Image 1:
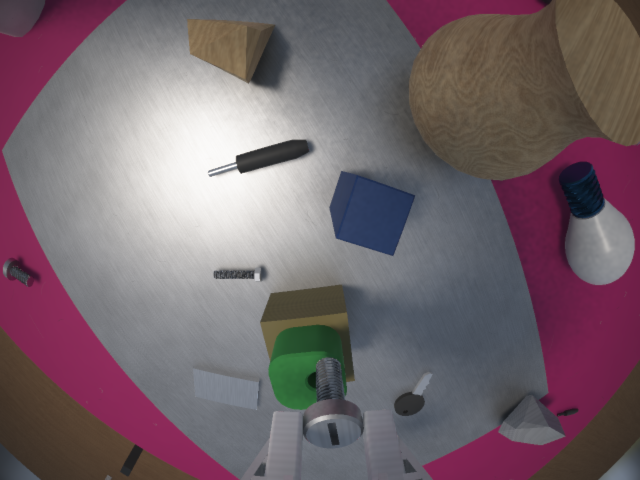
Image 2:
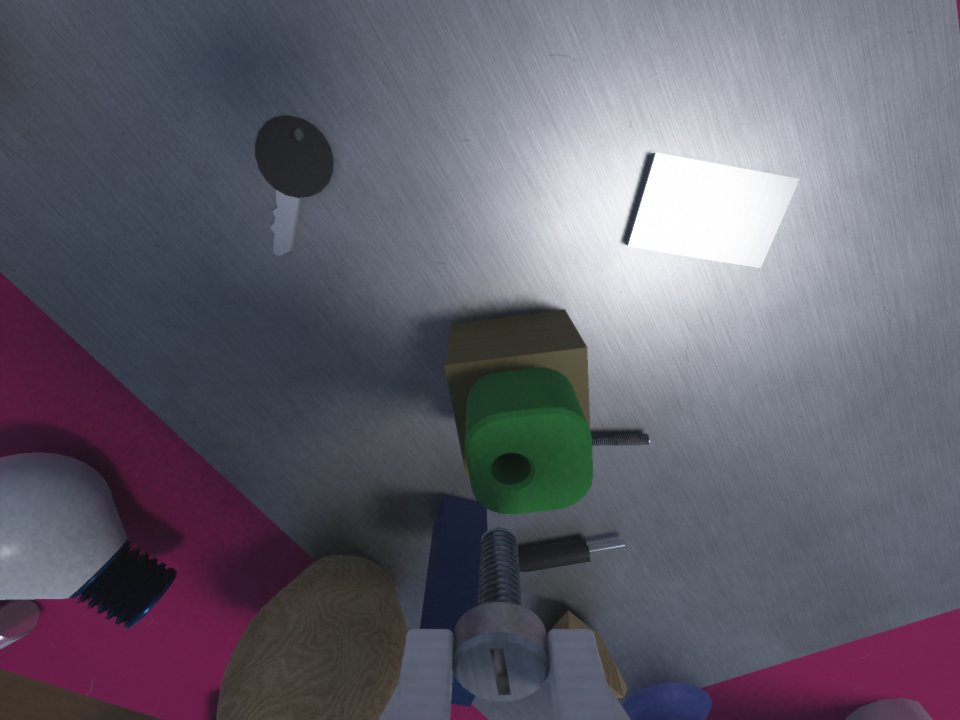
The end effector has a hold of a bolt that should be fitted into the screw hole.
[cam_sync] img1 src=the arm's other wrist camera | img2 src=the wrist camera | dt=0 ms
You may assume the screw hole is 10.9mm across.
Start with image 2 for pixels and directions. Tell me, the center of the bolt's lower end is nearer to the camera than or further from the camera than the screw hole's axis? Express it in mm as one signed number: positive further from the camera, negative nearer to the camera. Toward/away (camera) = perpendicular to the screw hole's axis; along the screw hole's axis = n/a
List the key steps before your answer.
Image 2: leading end at (498, 541), screw hole at (511, 471)
Image 1: leading end at (328, 366), screw hole at (319, 382)
Let g be the gap along the axis, d the offset away from image 2's camera, and s the offset to the right in image 2
s ≈ -4.6 mm
In image 2 it looks 17.4 mm out along the axis: 0.64 g + 0.77 d + 0.02 s = 17.4
In image 1 it looks -6.4 mm out along the axis: 0.65 g - 0.76 d + 0.06 s = -6.4
Solving: g = 8.7 mm, d = 15.5 mm
=> 15.5

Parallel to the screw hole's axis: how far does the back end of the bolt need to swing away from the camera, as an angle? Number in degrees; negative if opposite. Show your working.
If it were straight, the bolt would be seen about 48° from end-on
It's seen about 44° from end-on
Its back end leans 48 - 44 = 4° nearer to the camera, so its leading end points further from the camera
=> 4

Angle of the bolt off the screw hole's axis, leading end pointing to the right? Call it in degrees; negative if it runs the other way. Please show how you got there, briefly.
Leading end at (498, 541)
30 mm back along its center line: (500, 654)
If it were straight, that would be at (505, 662)
The difference has a component of 3.8 px to the left
At about 5.0 px/mm, that's 3.8 / 5.0 = 0.8 mm
Its back end leans asin(0.8 / 30) = 2° that way, so its leading end points to the right
=> 2
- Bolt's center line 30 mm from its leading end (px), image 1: (333, 426)
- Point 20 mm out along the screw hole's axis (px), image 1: (319, 413)
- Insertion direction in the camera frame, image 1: [0.00, -0.23, 0.97]
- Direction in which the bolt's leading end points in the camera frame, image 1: [-0.03, -0.31, 0.95]
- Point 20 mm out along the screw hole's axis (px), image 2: (517, 530)
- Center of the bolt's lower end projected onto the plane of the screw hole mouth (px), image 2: (497, 516)
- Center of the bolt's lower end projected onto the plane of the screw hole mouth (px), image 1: (327, 353)

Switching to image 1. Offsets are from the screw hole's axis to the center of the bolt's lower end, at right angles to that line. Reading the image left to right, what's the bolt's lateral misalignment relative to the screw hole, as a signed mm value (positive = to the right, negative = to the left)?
+3.6 mm

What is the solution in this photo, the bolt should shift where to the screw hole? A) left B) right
A
